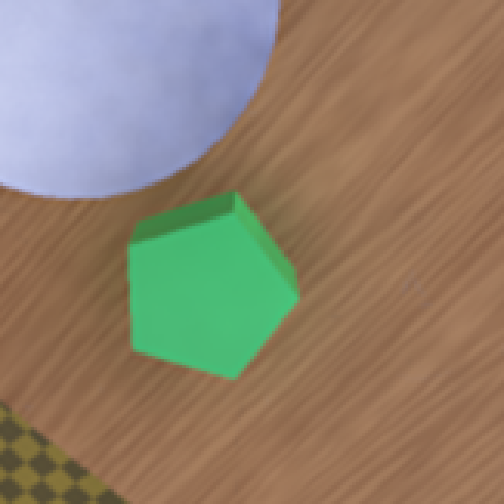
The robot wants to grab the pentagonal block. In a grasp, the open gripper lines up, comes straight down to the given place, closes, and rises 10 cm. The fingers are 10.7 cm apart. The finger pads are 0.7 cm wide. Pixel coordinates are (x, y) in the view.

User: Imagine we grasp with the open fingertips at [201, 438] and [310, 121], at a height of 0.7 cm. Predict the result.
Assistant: It's held firmly, and lifts cleanly.
